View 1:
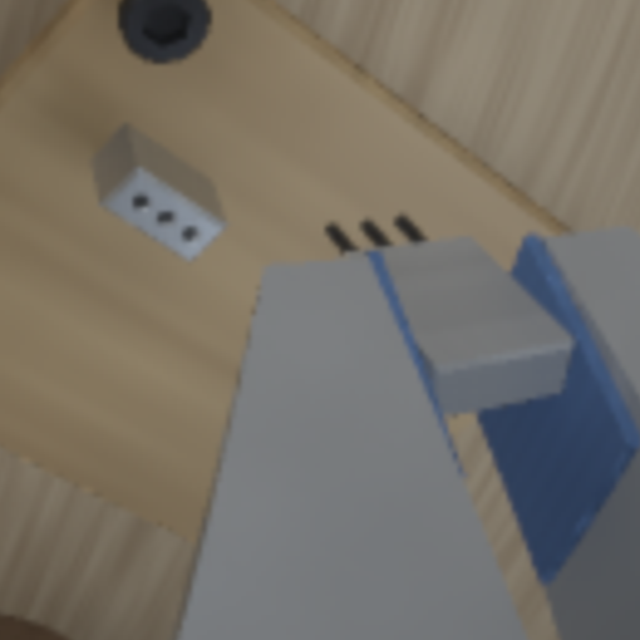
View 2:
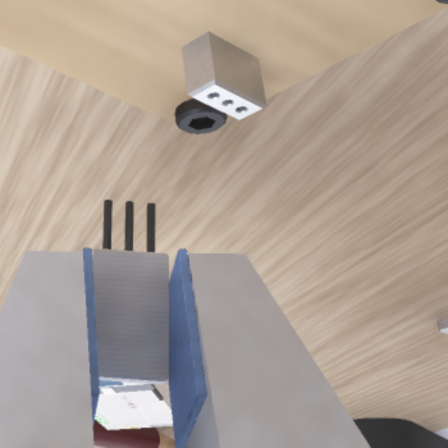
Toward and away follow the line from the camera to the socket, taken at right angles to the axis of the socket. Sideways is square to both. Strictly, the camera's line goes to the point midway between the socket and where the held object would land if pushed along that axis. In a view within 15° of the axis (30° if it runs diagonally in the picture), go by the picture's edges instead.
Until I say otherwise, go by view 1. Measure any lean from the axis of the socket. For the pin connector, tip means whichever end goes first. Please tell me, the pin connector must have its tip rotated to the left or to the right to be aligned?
To the right.
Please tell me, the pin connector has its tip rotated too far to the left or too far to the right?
Too far to the left.
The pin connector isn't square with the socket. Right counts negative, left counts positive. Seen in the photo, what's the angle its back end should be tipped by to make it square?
6°
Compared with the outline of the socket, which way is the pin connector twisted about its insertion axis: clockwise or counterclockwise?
It's twisted counterclockwise.
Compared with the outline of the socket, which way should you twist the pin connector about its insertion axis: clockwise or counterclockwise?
Twist it clockwise.
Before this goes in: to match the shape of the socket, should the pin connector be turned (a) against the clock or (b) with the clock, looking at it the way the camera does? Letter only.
b
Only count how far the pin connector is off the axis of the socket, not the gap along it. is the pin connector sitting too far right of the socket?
yes
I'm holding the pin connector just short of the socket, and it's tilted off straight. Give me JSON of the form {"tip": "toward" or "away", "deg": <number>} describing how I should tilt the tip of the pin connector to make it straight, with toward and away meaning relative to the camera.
{"tip": "toward", "deg": 5}
